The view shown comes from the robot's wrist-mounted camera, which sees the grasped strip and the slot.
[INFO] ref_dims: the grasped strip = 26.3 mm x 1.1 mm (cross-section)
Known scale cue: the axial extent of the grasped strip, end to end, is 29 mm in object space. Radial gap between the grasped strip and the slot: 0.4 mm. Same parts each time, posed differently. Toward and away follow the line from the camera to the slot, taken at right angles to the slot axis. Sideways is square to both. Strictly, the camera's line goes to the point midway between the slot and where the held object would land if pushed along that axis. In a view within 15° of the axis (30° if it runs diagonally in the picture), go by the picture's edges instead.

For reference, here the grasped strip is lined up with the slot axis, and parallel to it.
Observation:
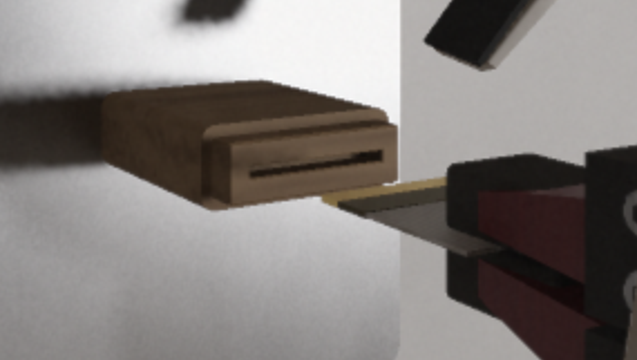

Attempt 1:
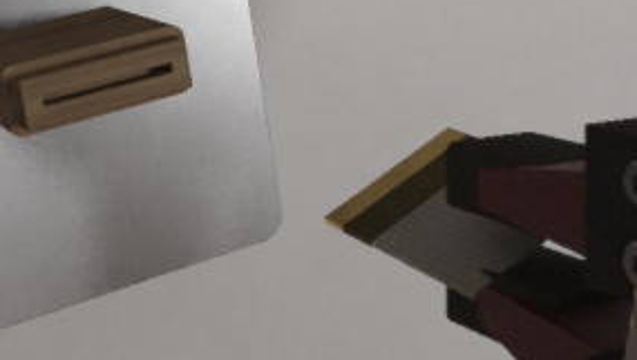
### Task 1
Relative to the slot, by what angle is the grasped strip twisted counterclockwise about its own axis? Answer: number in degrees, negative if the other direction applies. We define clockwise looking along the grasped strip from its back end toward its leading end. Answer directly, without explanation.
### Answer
15
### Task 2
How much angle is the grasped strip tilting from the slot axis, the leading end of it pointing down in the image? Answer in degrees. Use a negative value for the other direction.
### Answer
-1

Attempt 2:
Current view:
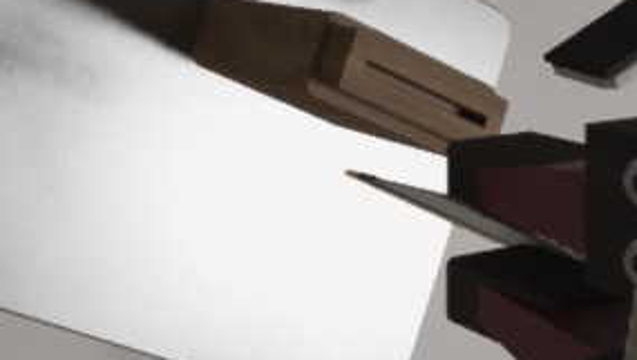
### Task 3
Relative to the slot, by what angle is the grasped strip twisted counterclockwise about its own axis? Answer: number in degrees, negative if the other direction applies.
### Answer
-3
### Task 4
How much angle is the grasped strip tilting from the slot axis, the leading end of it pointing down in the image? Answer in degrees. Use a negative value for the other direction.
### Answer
3

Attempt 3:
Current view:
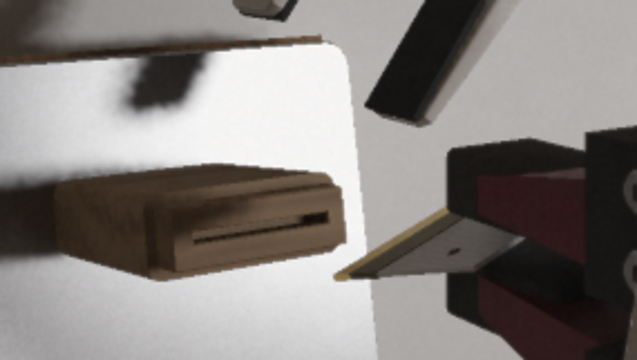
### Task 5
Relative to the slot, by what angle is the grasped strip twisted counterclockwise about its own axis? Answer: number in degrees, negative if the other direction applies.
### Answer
16
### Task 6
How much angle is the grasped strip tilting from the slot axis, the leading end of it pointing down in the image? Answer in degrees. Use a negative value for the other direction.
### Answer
10

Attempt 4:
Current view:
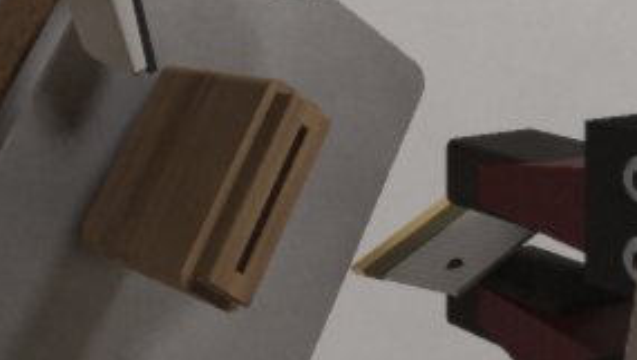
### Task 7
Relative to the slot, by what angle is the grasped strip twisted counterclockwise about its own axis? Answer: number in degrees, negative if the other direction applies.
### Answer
-29
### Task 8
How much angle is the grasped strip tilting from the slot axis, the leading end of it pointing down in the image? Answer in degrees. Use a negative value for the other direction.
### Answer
4
